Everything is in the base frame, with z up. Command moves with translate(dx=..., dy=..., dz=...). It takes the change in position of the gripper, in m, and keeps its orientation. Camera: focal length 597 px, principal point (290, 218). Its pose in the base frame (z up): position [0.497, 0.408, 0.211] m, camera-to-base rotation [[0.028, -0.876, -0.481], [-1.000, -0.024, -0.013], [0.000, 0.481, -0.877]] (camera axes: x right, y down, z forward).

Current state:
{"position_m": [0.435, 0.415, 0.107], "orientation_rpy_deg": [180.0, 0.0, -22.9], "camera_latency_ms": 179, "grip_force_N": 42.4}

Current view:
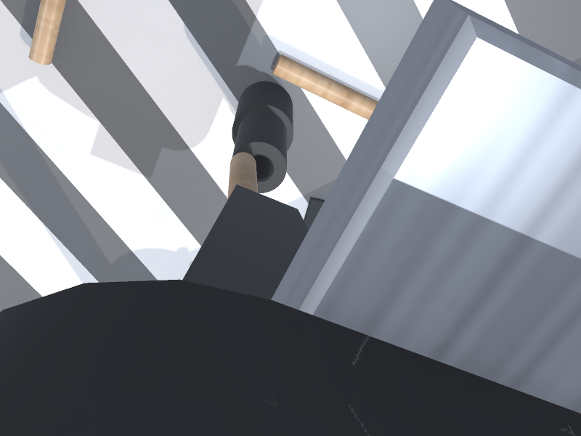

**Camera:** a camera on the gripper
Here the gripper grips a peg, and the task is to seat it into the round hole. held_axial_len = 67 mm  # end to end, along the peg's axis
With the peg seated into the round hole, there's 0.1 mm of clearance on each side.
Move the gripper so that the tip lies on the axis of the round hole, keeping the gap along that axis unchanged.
translate(dx=-0.002, dy=-0.004, dz=0.000)
